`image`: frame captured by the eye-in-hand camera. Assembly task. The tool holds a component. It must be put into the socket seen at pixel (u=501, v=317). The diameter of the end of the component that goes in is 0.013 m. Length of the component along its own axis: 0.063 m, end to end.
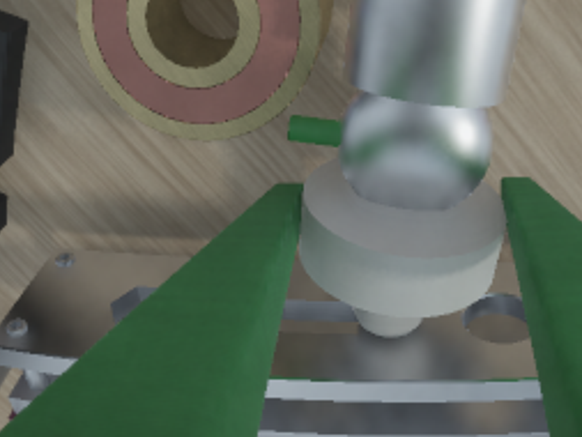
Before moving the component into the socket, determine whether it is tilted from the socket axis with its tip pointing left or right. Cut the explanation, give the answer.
left
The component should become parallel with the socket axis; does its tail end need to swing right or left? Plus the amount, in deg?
left, 8°
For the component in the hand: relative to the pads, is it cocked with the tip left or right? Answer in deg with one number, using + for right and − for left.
-10
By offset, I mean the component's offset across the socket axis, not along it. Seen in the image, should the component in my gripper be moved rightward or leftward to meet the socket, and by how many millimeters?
Rightward, 21 mm
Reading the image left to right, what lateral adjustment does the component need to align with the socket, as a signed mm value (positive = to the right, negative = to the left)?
+21 mm
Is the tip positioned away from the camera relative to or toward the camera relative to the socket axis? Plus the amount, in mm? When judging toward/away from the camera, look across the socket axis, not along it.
toward, 2 mm
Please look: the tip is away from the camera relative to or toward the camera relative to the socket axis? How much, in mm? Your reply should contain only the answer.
toward, 2 mm
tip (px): [387, 317]
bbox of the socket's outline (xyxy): [463, 294, 538, 342]
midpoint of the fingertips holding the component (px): [402, 190]
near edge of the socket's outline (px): [502, 342]
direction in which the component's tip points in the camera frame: [-0.15, 0.91, 0.38]
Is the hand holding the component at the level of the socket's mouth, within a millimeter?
yes
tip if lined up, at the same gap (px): [501, 313]
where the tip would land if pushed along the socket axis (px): [387, 320]
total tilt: 8°
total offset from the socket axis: 21 mm
